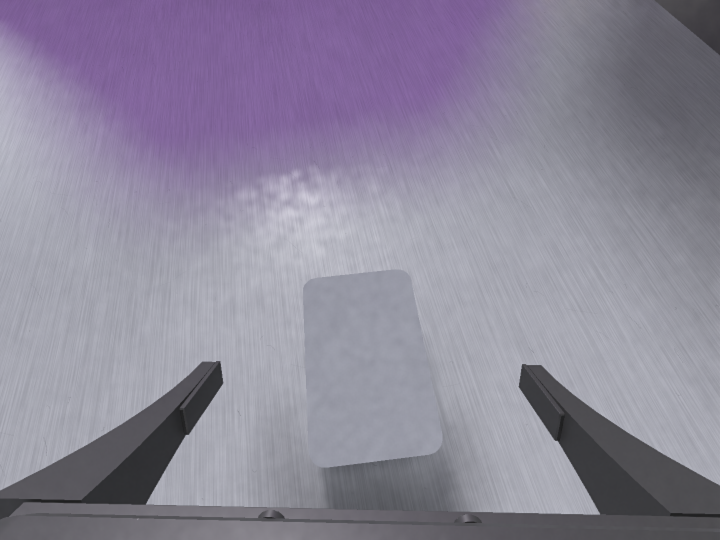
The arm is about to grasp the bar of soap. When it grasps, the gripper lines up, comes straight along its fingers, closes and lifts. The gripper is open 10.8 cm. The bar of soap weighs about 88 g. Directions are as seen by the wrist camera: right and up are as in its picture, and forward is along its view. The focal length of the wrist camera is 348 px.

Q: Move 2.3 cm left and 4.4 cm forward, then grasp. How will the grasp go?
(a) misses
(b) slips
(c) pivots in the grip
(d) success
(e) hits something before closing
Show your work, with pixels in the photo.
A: Open fingertips: (210, 345) and (430, 347)
Their height above the table: 1.2 cm
Way in: clear.
The fingers overlap it by 2.2 cm from their tips.
Width at the pads: 5.3 cm
Once gripped, the pads press on it head-on.
Weight: about 88 g
Center of mass: (365, 362)
The pads can hold that.
Answer: d

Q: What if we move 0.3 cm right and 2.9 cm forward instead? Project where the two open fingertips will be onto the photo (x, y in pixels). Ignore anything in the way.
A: (254, 352) and (495, 355)

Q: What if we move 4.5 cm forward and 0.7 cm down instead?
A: (258, 359) and (477, 362)

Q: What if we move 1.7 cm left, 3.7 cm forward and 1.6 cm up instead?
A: (216, 316) and (446, 317)
